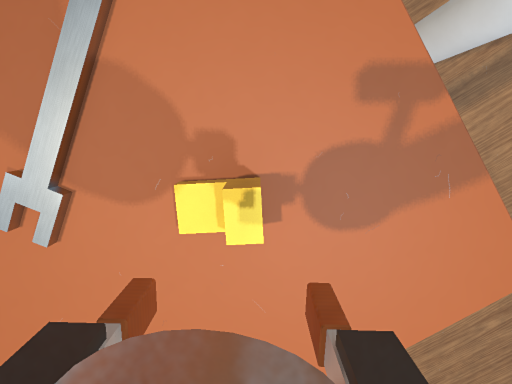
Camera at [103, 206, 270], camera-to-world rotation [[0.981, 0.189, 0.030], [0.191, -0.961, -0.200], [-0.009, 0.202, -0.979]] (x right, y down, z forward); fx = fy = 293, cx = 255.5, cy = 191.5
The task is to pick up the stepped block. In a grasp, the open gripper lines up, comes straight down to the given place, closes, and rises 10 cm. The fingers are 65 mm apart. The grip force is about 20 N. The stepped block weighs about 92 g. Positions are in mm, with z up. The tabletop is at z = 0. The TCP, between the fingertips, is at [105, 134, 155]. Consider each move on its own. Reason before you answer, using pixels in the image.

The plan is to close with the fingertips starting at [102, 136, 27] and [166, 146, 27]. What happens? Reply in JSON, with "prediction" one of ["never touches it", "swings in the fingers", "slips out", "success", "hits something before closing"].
Open fingertips: [241, 212] and [317, 214]
Their height above the table: 27 mm
Way in: a finger hits the stepped block at [238, 211].
Answer: {"prediction": "hits something before closing"}

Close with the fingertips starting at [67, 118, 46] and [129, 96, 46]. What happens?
Open fingertips: [193, 232] and [263, 269]
Their height above the table: 46 mm
Way in: clear.
The fingers overlap it by 4 mm from their tips.
They only catch its edge, so the first finger pushes it aside.
Answer: A finger catches its edge, and pushes it aside.

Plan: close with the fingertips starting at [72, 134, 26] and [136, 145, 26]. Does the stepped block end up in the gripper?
Open fingertips: [206, 207] and [282, 209]
Their height above the table: 26 mm
Way in: clear.
The fingers overlap it by 23 mm from their tips.
Width at the pads: 30 mm
Once gripped, the pads press on it head-on.
Weight: about 92 g
Center of mass: [230, 207], 13 mm horizontally from the middle of where it's gripped
The pads can hold that.
Answer: Yes.

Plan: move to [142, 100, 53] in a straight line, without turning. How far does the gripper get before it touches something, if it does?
Path of the gripper's tip: [231, 297] to [280, 273]
Height above the table: 155 mm to 53 mm
Nothing is in the way.
Answer: All the way

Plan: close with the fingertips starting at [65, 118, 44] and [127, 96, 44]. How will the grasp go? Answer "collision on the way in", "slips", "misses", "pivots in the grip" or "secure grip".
Open fingertips: [192, 230] and [261, 268]
Their height above the table: 44 mm
Way in: clear.
The fingers overlap it by 6 mm from their tips.
They meet a corner or a slope.
That's too steep for friction to hold.
Answer: slips
